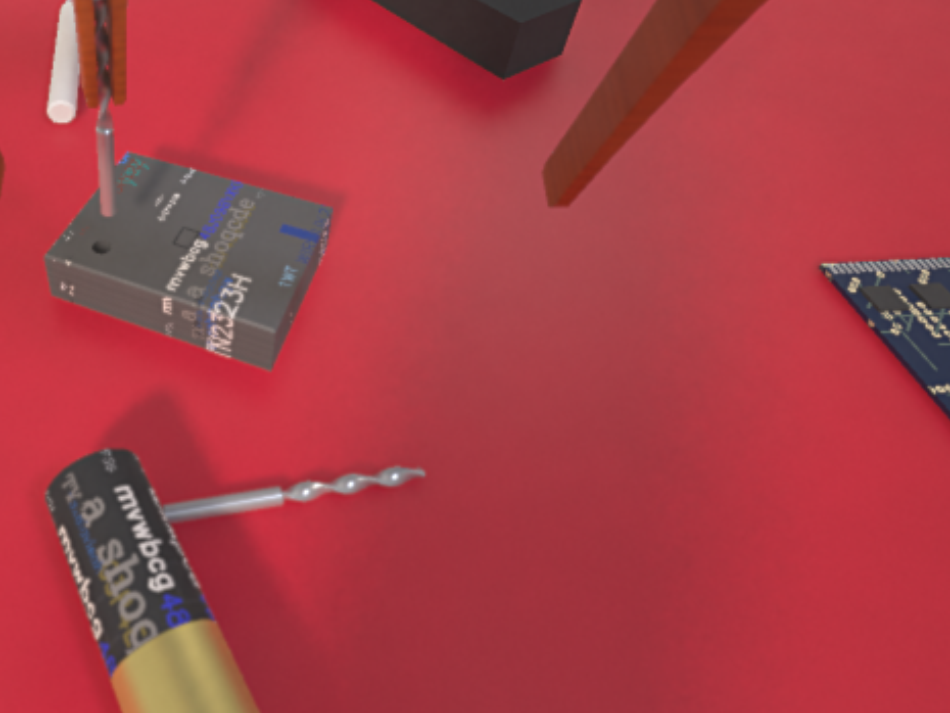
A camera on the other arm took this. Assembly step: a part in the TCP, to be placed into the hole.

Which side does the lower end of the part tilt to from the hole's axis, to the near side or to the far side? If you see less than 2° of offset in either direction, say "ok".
ok
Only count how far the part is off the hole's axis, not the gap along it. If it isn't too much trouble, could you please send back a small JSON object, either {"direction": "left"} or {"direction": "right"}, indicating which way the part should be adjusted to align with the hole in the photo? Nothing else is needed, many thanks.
{"direction": "left"}
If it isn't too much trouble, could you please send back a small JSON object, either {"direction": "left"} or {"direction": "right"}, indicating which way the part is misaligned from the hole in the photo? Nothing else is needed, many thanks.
{"direction": "right"}
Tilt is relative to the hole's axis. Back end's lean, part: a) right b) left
a
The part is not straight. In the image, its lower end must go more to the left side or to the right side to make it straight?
right
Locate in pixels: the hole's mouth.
(102, 246)
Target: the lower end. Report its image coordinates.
(109, 212)
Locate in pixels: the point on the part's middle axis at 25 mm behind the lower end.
(105, 131)
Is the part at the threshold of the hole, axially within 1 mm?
no
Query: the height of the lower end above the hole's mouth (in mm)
12 mm
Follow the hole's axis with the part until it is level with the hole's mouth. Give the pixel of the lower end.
(112, 244)
